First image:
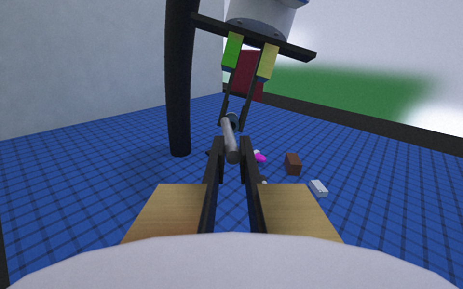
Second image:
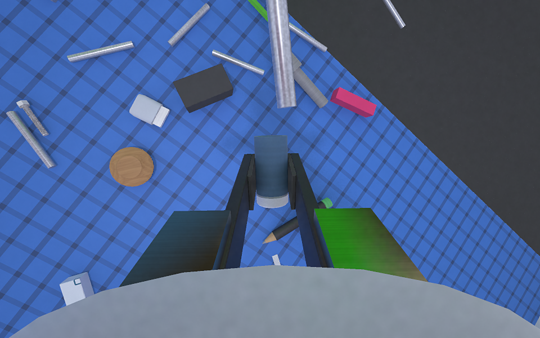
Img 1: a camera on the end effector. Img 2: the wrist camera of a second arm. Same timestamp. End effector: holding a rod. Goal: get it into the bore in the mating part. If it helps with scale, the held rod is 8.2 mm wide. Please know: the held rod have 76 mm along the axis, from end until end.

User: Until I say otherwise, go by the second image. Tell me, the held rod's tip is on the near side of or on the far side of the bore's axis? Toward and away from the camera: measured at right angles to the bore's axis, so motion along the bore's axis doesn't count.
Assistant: near side
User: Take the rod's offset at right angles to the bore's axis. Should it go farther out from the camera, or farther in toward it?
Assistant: Farther out from the camera, 6 mm.
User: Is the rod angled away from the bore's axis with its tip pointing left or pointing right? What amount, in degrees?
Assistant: right, 5°
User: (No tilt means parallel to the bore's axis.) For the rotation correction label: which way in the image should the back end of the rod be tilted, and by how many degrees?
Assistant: Right, 5°
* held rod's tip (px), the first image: [225, 121]
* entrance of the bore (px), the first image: [231, 126]
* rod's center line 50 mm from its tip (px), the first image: [229, 140]
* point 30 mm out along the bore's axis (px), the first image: [230, 136]
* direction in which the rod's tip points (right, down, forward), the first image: [-0.10, -0.36, 0.93]
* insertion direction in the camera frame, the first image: [-0.01, -0.35, 0.94]
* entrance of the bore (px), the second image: [270, 136]
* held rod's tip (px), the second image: [287, 107]
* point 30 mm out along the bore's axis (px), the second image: [268, 67]
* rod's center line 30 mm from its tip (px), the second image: [279, 30]
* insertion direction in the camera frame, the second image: [0.03, 0.98, 0.20]
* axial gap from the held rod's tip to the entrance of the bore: 12 mm
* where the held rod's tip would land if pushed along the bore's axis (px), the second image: [287, 136]
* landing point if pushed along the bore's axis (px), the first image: [225, 118]
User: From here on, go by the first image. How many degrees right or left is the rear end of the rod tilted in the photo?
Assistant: 5° right.
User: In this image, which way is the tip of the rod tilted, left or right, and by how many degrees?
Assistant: Left, 5 degrees
